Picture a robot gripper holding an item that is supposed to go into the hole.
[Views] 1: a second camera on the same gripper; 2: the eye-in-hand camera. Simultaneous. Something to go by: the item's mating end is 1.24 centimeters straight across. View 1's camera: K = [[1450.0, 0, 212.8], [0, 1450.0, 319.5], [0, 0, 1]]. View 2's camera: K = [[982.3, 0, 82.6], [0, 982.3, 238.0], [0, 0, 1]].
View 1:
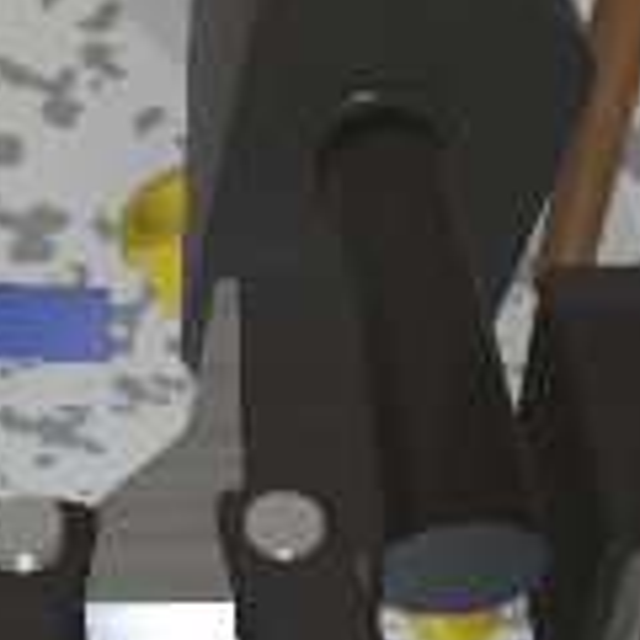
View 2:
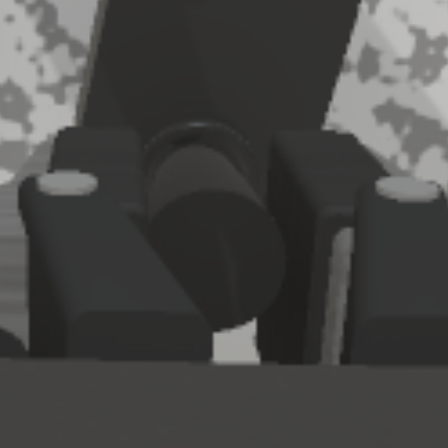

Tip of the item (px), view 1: (386, 175)
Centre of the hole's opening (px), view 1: (382, 169)
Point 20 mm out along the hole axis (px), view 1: (404, 317)
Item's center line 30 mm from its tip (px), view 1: (437, 456)
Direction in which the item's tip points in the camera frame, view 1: [-0.05, -0.77, 0.64]
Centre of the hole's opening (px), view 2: (197, 184)
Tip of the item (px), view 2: (195, 187)
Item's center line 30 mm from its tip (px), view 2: (206, 237)
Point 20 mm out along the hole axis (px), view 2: (211, 241)
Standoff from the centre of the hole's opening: 1.0 mm
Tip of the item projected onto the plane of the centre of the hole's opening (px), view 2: (195, 184)
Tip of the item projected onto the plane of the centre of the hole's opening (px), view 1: (385, 168)
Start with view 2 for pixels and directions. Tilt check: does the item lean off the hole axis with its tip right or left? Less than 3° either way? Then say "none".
none
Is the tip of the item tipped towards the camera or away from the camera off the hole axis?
Away
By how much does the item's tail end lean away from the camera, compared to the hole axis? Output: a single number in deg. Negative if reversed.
-9.6
